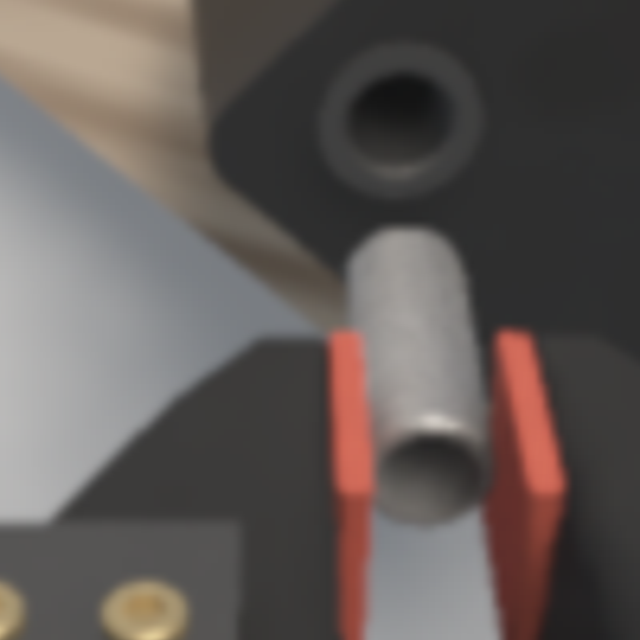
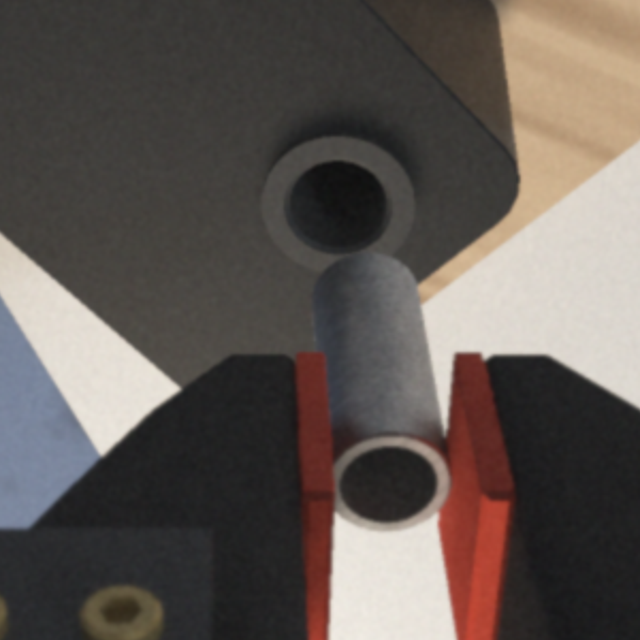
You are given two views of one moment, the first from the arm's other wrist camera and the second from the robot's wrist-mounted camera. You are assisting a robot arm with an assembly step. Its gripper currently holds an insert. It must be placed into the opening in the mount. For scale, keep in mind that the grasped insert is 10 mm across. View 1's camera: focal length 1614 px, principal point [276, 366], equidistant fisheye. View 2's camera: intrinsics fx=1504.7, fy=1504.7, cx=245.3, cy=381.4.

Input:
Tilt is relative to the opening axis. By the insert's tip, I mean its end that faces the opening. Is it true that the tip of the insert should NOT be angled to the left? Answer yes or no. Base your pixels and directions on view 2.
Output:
yes

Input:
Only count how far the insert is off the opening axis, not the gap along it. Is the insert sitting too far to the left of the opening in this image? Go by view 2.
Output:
No

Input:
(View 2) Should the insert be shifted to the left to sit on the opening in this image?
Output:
Yes

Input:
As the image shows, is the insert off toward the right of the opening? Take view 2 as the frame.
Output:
Yes

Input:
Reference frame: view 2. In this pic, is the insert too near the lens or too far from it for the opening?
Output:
Too near
